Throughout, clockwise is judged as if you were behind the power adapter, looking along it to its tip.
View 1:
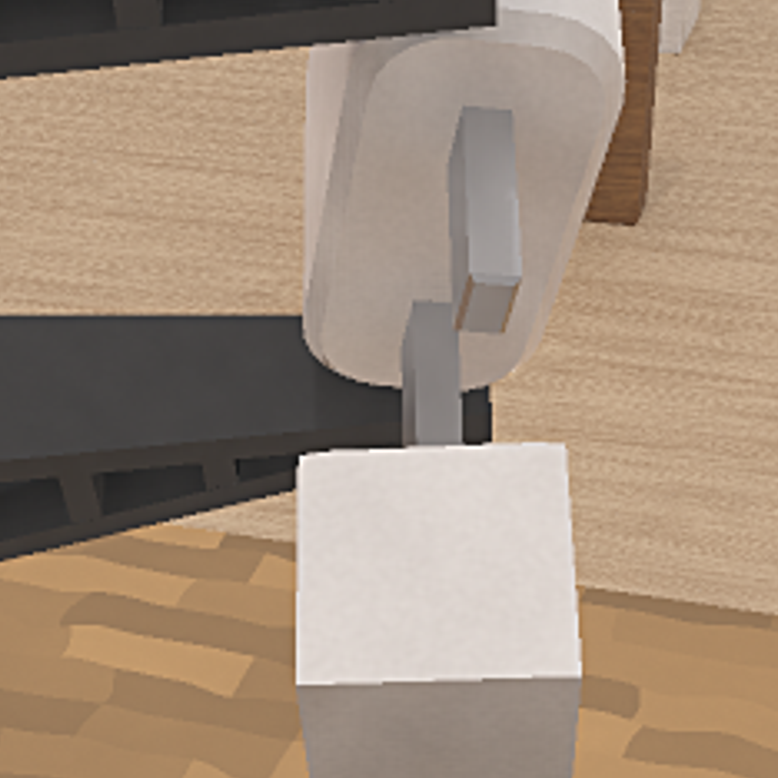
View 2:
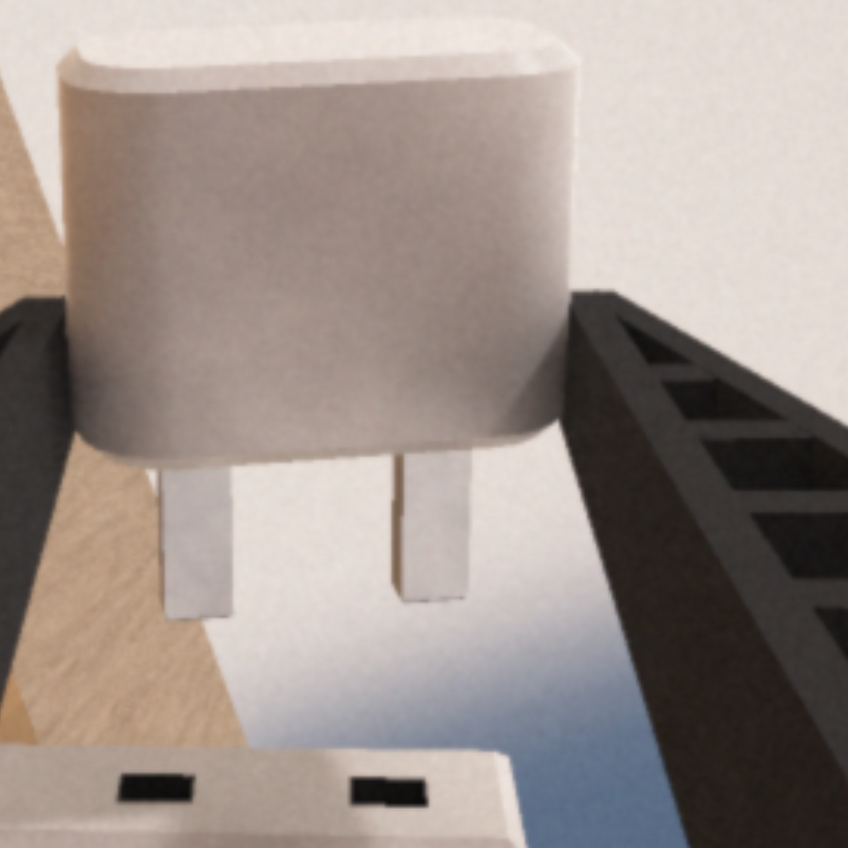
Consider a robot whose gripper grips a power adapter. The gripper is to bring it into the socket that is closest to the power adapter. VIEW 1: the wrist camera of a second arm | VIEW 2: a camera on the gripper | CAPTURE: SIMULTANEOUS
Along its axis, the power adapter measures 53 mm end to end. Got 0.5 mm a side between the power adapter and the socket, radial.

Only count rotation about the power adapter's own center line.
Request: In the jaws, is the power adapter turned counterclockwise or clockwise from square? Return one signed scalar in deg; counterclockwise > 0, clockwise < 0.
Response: 11.6
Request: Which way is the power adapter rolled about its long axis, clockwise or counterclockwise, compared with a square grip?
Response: Counterclockwise
